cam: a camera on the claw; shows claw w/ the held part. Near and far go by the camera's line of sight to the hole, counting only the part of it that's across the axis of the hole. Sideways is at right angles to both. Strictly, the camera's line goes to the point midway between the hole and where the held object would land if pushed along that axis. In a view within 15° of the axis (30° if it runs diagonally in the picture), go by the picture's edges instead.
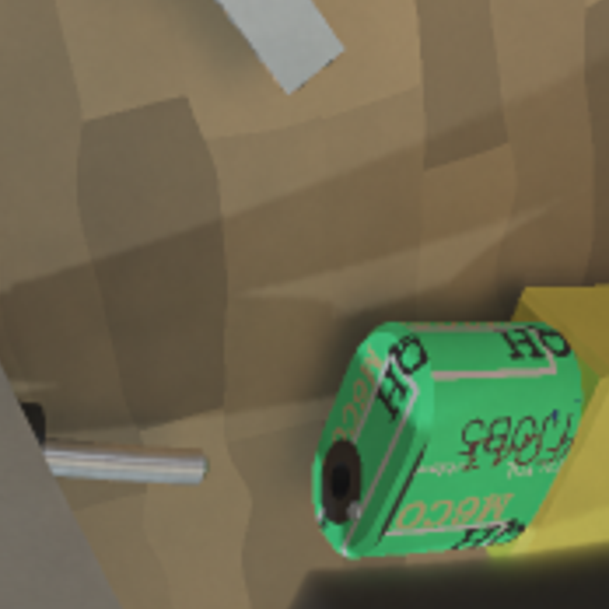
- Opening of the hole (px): (340, 481)
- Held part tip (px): (203, 467)
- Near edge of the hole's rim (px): (350, 481)
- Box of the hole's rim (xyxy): [331, 461, 350, 501]
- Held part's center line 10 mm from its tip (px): (110, 461)
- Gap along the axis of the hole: 15.1 mm
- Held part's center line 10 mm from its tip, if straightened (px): (110, 462)
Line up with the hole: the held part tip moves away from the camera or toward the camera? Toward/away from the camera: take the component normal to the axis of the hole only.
Toward
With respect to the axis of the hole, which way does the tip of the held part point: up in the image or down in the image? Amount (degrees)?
1° down
